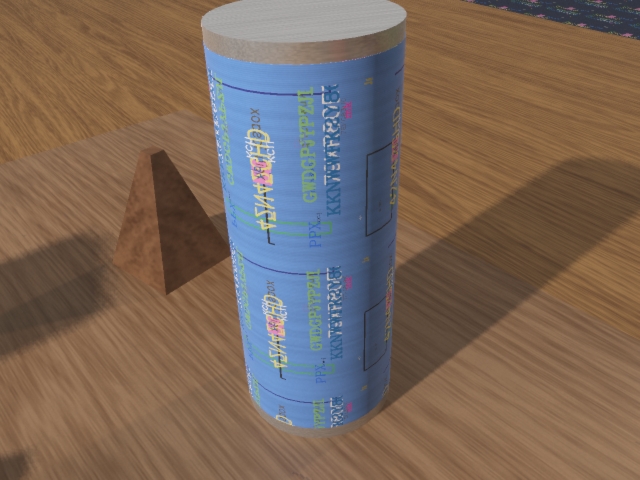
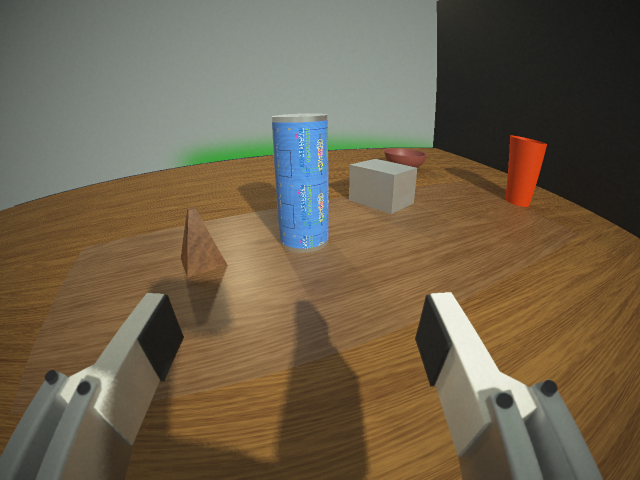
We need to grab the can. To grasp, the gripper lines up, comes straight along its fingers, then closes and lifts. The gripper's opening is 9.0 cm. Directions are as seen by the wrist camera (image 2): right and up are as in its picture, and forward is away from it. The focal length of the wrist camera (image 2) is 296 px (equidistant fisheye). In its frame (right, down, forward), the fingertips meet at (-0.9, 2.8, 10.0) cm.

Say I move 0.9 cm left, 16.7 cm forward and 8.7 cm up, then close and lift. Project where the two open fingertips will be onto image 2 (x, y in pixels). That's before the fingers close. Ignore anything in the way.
(252, 178) and (348, 175)

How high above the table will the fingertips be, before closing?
7.9 cm

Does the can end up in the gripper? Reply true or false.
false

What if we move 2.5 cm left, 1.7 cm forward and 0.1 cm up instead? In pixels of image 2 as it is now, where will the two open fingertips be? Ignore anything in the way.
(146, 301) and (346, 307)

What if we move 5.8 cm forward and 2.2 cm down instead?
(225, 328) and (384, 328)

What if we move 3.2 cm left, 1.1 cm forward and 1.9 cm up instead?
(125, 261) and (331, 262)

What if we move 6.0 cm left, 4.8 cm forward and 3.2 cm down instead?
(132, 340) and (274, 353)
